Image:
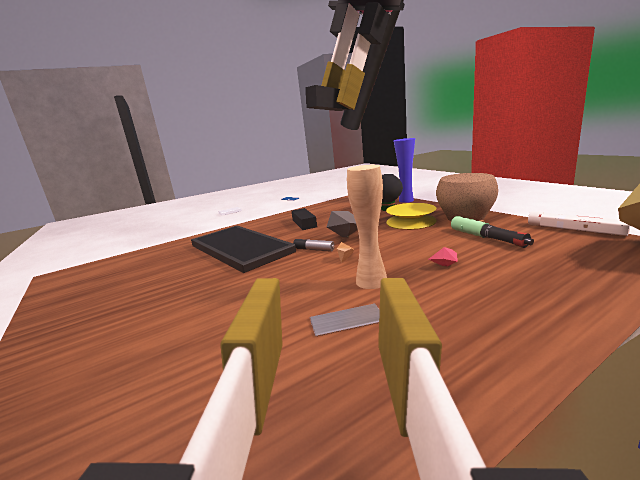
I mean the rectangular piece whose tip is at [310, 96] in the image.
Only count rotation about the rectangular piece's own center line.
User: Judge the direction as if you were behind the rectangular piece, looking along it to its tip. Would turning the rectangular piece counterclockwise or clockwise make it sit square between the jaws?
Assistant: Counterclockwise

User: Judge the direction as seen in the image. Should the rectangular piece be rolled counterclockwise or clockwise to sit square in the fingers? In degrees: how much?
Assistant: 16° clockwise
